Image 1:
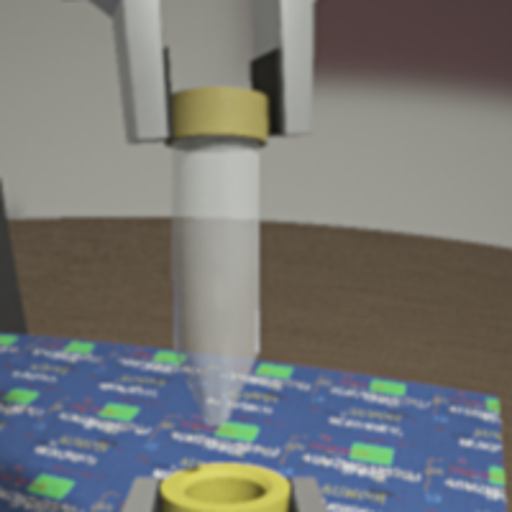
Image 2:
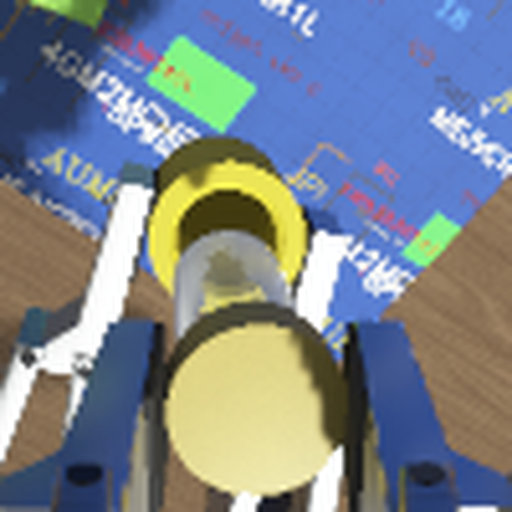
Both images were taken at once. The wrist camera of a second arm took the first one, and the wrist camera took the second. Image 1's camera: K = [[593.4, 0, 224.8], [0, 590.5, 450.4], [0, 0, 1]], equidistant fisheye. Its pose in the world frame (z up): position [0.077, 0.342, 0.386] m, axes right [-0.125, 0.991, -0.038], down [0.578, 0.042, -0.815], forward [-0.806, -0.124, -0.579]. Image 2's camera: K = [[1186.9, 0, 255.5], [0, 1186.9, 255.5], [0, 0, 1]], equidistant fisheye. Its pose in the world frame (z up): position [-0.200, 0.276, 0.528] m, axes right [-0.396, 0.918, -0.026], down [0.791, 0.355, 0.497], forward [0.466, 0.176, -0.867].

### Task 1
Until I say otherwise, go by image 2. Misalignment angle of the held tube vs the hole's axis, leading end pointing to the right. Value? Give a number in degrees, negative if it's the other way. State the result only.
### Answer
0

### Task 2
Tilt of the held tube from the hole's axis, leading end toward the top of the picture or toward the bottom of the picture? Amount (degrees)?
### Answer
0°

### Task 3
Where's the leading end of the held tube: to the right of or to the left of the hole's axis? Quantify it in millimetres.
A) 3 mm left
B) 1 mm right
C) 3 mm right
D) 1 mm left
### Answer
A

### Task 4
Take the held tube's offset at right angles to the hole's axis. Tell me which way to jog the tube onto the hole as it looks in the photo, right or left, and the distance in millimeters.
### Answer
Right, 3 millimeters
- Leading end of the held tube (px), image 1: (216, 423)
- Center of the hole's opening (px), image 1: (225, 485)
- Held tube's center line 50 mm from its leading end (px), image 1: (215, 251)
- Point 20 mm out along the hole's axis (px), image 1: (225, 422)
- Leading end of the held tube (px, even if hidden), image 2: (221, 260)
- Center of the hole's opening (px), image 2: (227, 240)
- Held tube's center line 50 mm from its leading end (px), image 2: (237, 326)
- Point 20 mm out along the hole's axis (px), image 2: (232, 260)
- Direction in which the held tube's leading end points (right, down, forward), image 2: [-0.09, -0.25, 0.96]
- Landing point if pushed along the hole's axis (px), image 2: (216, 239)
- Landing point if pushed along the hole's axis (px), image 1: (216, 485)
